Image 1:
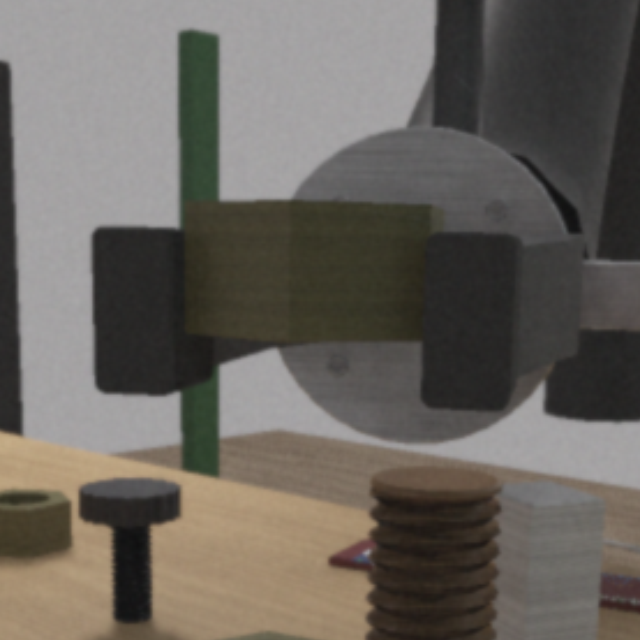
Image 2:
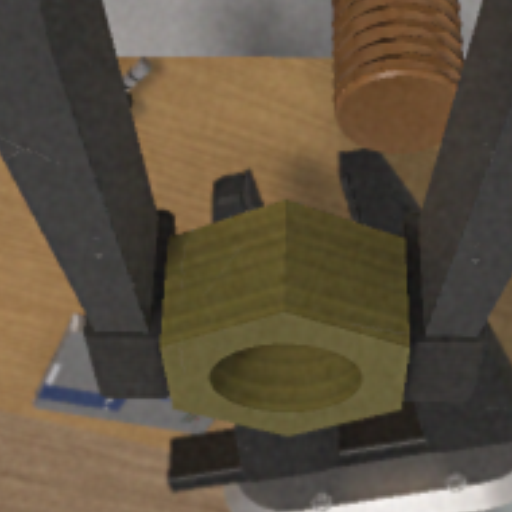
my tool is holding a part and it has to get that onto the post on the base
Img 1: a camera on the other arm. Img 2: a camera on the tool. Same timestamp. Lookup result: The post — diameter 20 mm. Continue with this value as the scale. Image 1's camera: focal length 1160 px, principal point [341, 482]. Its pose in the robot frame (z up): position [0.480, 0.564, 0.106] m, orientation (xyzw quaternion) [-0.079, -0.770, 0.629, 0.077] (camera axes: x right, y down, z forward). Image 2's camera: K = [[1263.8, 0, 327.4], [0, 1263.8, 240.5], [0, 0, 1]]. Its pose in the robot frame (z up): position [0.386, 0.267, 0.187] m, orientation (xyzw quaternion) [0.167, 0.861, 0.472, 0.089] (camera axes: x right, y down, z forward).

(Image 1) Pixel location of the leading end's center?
[317, 332]

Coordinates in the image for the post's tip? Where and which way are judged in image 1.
[436, 477]

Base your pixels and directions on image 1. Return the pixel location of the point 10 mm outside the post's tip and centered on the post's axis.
[438, 409]

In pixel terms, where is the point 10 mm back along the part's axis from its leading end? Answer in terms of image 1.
[318, 258]

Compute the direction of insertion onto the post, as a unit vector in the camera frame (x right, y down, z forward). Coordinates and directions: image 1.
[-0.02, 0.98, 0.20]

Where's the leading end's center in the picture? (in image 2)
[287, 271]

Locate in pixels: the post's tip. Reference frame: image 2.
[400, 116]

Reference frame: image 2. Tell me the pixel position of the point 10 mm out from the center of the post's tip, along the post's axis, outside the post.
[403, 172]

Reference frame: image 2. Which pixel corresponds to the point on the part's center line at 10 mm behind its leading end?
[286, 334]

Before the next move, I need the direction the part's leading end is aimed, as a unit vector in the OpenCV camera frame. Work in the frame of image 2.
[0.00, -0.84, 0.54]

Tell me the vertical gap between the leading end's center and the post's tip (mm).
21.1

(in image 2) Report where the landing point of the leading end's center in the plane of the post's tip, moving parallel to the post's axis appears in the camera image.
[289, 152]

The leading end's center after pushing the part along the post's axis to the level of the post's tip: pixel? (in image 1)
[315, 483]

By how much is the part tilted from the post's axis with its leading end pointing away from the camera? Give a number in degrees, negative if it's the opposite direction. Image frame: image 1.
0.0

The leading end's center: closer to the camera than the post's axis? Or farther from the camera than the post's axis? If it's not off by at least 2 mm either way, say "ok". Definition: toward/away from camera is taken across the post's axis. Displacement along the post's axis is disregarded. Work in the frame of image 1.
Closer

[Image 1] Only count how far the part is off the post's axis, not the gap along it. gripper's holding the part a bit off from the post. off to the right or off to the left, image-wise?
to the left

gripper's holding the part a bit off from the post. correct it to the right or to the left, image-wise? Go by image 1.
to the right
